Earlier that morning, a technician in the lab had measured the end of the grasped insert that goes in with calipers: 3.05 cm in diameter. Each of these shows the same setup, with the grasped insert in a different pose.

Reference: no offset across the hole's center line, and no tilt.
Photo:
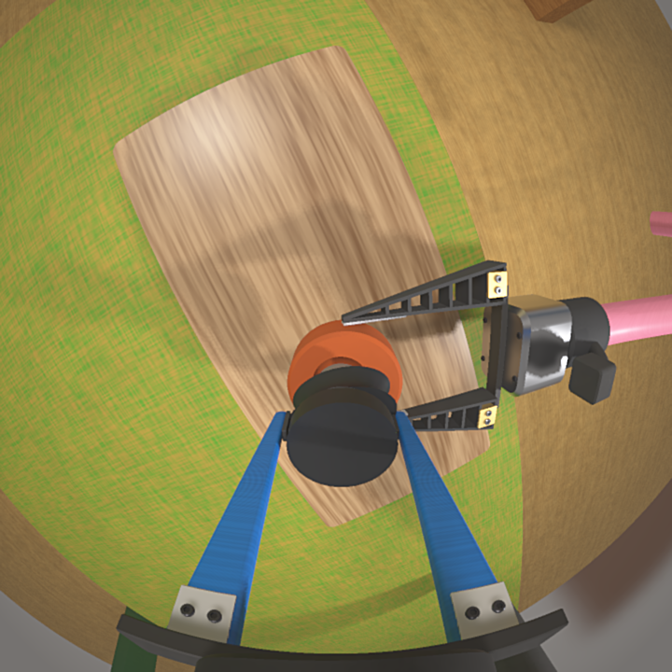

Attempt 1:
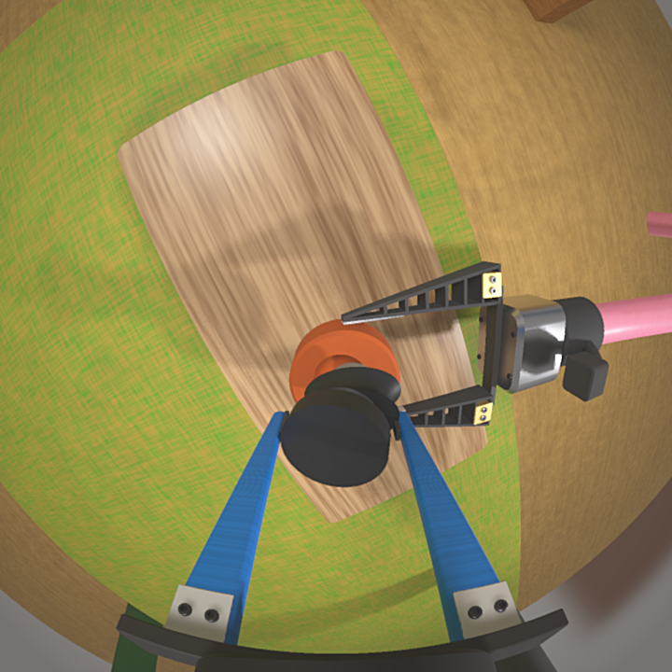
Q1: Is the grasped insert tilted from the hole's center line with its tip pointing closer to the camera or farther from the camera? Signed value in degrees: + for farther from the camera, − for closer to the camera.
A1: -1
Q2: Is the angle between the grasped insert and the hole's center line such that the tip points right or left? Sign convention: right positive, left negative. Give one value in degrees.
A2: 12
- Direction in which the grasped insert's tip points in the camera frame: [0.21, -0.37, 0.91]

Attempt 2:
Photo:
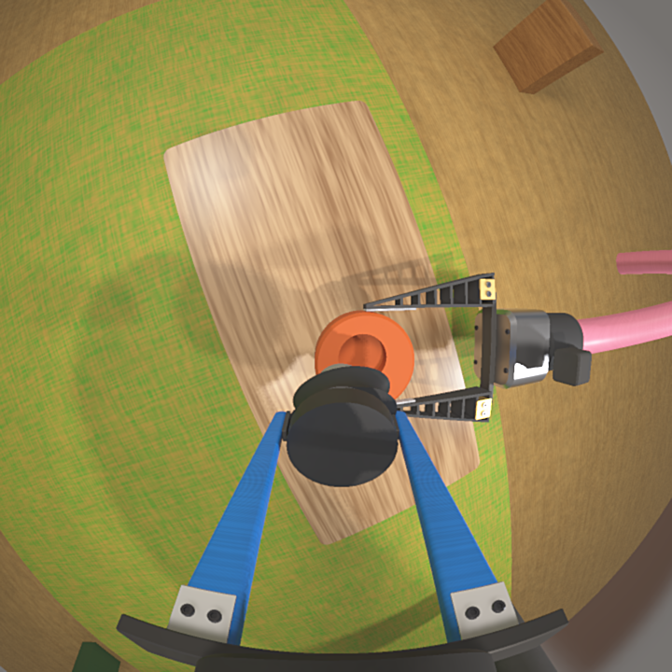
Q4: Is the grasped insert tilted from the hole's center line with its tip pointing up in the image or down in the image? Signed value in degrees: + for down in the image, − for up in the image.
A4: -12
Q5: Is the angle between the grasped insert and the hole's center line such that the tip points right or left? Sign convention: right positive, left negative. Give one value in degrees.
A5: 4
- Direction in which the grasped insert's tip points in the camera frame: [0.00, -0.34, 0.94]

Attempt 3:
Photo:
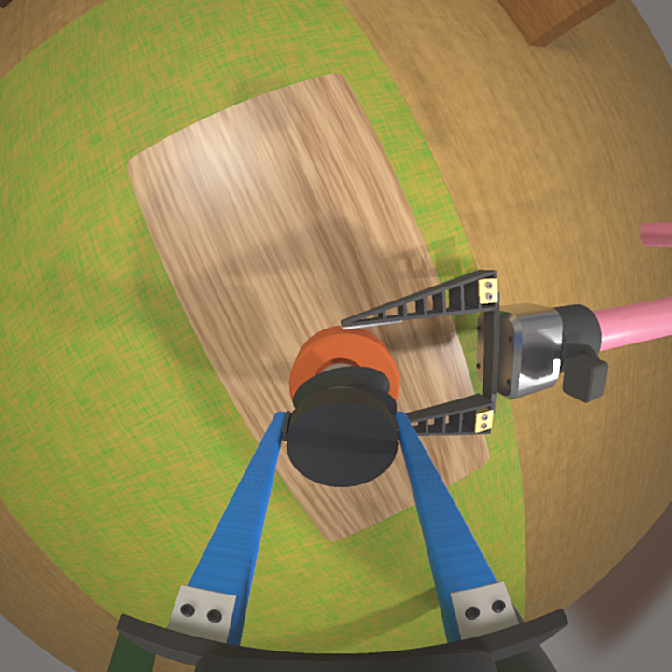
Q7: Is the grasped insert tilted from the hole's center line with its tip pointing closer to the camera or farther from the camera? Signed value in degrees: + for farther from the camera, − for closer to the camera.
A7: -5
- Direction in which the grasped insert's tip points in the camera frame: [0.00, -0.34, 0.94]
